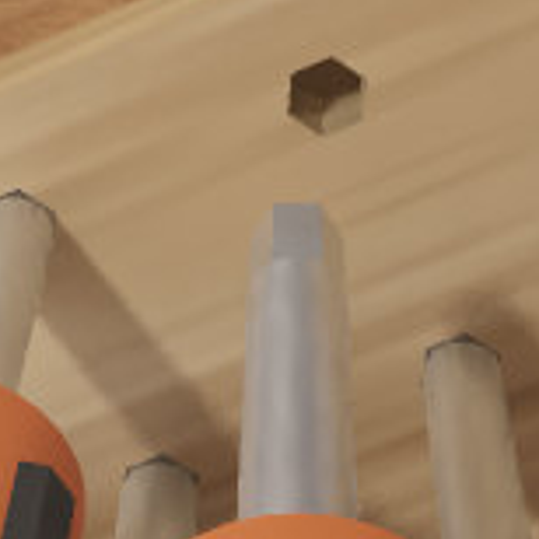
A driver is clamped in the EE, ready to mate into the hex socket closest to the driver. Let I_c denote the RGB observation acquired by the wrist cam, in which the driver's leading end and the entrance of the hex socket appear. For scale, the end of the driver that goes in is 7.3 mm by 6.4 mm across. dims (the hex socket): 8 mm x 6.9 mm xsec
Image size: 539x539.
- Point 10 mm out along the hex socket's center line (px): x=329, y=143
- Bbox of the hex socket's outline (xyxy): [287, 58, 367, 135]
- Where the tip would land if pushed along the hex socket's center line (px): x=296, y=104
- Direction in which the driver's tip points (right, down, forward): [0.00, -0.30, 0.95]
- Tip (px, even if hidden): x=296, y=238
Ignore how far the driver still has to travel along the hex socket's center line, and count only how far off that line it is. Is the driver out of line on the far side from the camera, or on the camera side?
On the far side from the camera, 1 mm.
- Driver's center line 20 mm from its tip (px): x=297, y=373
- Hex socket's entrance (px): x=327, y=97
